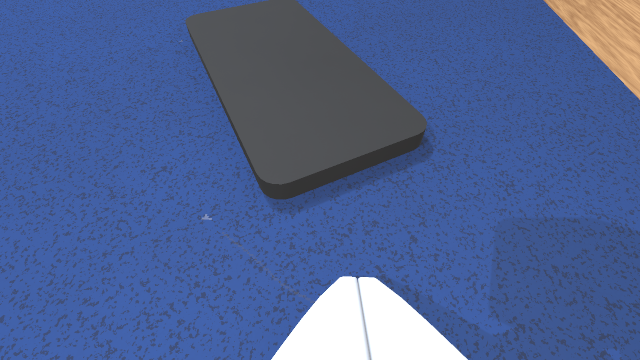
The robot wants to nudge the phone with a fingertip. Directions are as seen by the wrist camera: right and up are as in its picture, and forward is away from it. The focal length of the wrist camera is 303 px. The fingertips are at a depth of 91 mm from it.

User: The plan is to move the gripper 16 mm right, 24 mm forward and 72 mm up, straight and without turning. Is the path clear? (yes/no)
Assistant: yes
